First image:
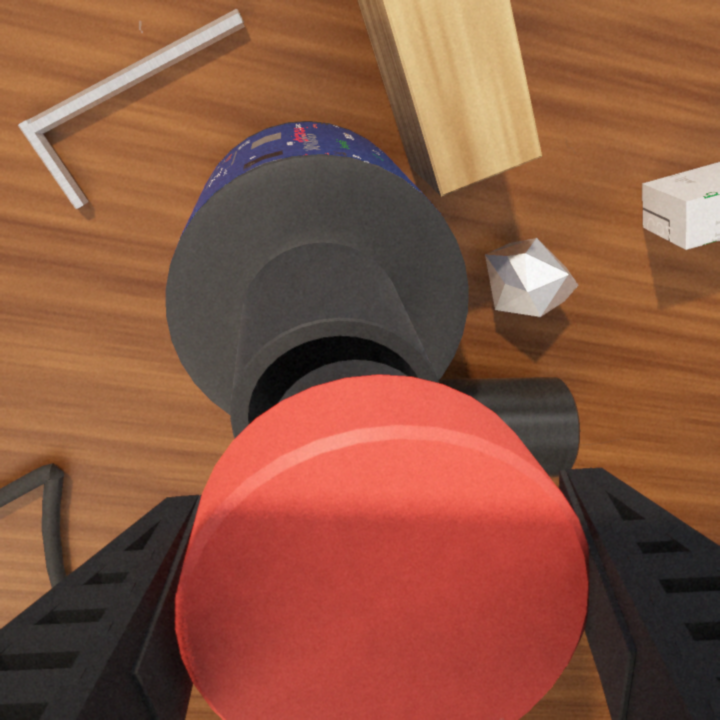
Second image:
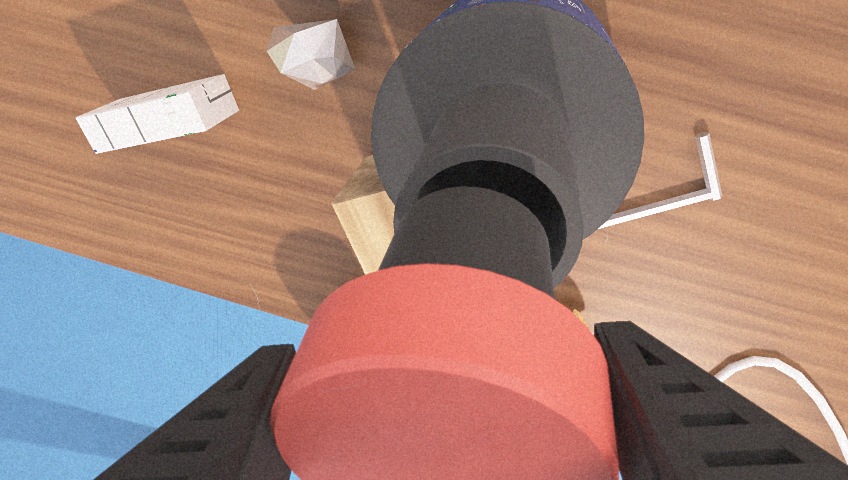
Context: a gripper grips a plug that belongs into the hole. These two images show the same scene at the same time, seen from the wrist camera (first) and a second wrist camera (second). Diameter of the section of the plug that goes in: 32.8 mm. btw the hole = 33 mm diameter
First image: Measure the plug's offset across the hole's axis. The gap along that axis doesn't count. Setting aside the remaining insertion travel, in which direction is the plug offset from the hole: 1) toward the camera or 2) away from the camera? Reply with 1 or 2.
2

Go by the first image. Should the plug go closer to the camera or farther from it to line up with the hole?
Closer
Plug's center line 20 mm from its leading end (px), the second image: (458, 328)
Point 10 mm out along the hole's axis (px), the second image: (480, 260)
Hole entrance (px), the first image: (337, 416)

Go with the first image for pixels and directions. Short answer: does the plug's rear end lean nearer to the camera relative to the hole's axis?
Yes

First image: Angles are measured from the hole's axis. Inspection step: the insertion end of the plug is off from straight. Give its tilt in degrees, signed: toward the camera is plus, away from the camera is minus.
-9°
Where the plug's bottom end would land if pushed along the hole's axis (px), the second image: (474, 231)
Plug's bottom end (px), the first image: (353, 441)
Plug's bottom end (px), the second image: (470, 250)
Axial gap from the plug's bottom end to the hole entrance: 7.7 mm
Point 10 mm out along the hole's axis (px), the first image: (343, 447)
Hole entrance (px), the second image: (484, 234)
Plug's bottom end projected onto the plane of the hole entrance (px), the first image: (349, 417)
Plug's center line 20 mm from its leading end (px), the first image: (366, 501)

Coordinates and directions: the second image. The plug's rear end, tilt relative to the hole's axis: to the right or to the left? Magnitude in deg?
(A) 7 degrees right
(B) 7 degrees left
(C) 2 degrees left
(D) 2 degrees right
D
